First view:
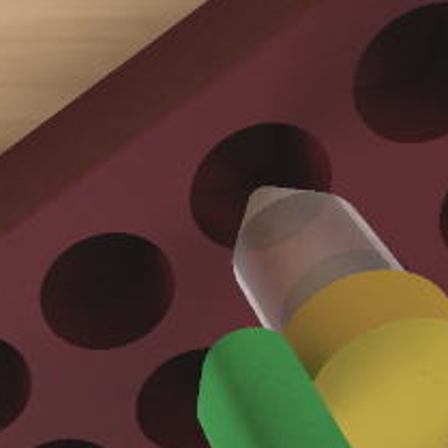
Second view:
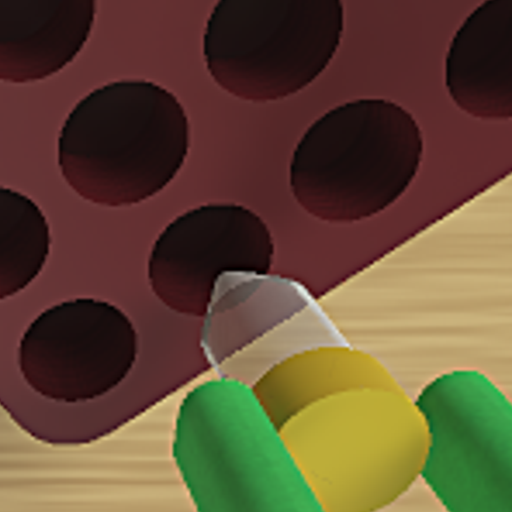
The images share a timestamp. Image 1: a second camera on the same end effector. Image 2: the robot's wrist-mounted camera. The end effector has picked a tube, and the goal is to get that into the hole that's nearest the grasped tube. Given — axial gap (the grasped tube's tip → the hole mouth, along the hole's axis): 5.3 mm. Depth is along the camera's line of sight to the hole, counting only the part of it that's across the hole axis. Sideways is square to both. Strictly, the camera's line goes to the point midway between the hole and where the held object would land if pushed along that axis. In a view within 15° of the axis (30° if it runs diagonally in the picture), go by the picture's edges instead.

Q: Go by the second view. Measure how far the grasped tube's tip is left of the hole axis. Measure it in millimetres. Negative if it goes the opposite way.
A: 0
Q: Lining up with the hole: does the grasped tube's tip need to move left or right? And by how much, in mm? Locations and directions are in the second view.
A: 0 mm
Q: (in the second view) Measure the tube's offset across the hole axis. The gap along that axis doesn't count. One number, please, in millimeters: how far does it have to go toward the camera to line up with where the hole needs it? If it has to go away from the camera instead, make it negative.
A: +2 mm
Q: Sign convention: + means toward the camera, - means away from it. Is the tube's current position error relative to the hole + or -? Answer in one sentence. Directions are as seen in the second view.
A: The error is -.
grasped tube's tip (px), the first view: (264, 200)
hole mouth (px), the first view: (260, 188)
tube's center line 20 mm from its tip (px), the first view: (317, 277)
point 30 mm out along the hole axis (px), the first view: (341, 305)
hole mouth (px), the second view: (210, 261)
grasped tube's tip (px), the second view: (228, 282)
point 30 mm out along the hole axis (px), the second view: (278, 363)
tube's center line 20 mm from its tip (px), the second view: (274, 351)
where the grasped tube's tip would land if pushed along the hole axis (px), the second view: (218, 266)
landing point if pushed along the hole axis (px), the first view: (251, 182)
